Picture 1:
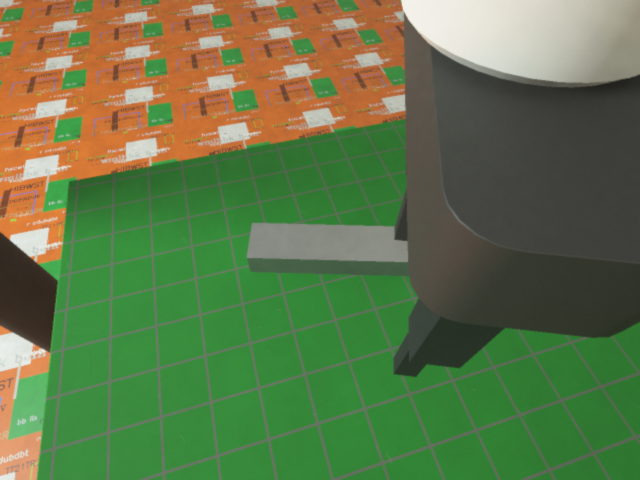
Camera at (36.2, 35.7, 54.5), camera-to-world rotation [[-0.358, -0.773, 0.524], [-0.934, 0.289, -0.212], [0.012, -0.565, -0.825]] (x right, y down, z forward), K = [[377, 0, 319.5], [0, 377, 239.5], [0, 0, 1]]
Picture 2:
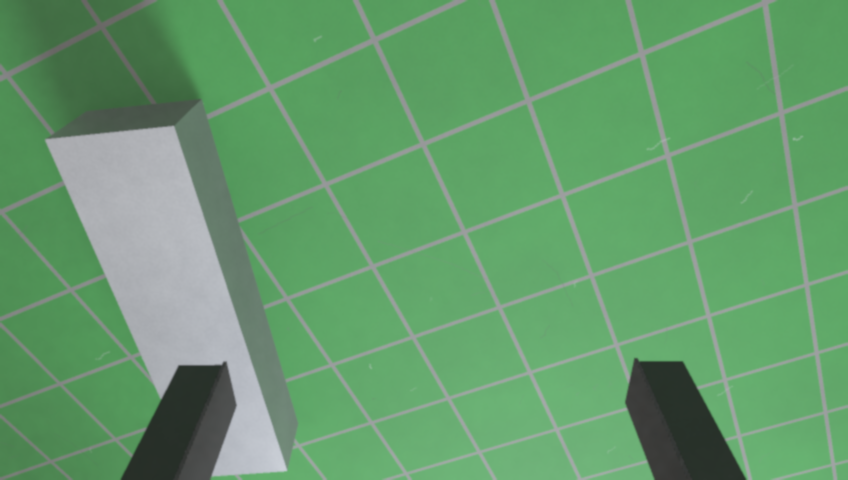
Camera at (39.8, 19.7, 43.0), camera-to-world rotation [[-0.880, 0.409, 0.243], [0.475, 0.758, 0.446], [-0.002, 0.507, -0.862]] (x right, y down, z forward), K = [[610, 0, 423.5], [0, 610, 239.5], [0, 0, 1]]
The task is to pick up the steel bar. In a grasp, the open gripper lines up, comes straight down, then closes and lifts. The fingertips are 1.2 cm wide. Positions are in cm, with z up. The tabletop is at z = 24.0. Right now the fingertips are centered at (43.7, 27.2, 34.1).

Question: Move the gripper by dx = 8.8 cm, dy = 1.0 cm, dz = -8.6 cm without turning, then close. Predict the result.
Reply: It's held firmly, and lifts cleanly.

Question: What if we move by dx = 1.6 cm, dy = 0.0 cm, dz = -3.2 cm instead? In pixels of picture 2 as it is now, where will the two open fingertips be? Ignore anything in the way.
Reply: (215, 314) and (530, 312)

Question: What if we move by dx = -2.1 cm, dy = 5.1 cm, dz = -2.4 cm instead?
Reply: (443, 416) and (745, 414)

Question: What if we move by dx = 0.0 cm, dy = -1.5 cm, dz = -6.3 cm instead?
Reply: (261, 185) and (545, 182)
